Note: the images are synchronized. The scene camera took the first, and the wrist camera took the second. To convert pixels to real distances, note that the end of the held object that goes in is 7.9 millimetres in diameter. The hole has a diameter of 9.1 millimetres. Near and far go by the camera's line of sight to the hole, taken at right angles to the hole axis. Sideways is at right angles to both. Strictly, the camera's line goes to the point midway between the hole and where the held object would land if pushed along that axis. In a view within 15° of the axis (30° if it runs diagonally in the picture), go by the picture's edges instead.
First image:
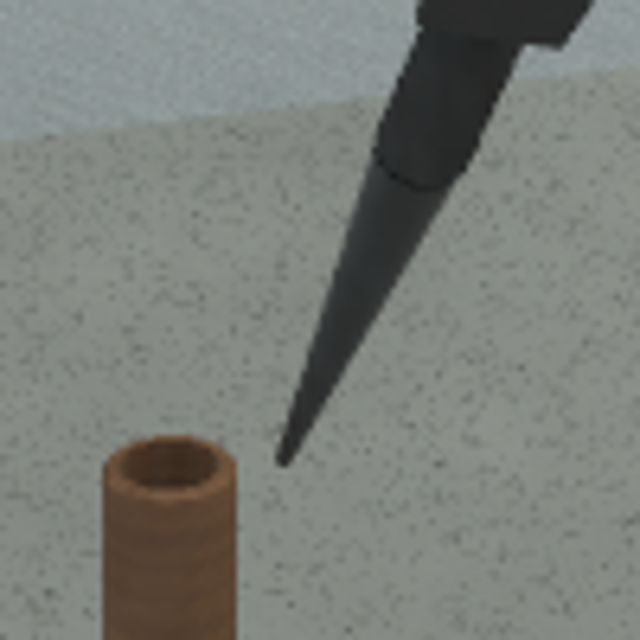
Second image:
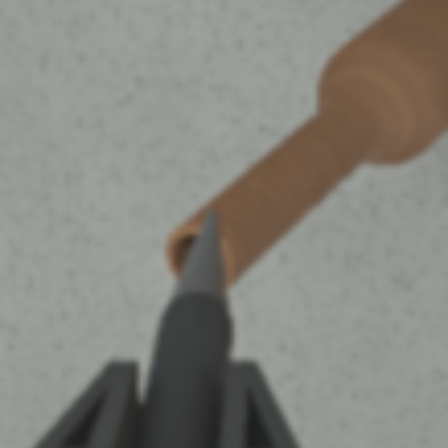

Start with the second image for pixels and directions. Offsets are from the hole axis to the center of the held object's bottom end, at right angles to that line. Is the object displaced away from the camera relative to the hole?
No

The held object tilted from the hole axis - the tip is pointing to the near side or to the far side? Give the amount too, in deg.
far side, 29.4°

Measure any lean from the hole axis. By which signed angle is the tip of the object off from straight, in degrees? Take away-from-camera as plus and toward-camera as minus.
+29.4°

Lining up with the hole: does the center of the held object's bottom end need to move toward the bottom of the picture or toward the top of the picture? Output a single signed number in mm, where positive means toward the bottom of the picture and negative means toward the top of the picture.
3.8

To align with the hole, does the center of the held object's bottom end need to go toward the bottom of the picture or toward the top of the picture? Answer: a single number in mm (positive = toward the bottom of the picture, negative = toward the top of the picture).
3.8
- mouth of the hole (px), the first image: (169, 464)
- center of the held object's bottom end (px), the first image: (283, 460)
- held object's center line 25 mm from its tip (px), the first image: (349, 312)
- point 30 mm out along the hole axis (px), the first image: (169, 173)
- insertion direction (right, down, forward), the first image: [-0.10, 0.91, 0.39]
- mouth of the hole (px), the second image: (198, 262)
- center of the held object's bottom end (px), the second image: (212, 215)
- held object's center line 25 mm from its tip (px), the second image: (205, 263)
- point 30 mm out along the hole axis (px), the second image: (85, 362)
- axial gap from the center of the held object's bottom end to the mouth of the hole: 3.1 mm
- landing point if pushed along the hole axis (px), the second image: (223, 206)
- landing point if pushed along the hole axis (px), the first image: (282, 489)

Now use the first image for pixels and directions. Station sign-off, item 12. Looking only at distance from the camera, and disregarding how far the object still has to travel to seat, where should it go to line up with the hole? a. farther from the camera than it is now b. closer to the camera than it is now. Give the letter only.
a

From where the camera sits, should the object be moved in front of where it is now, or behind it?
behind

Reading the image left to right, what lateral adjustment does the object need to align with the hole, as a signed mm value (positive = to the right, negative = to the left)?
-10.1 mm
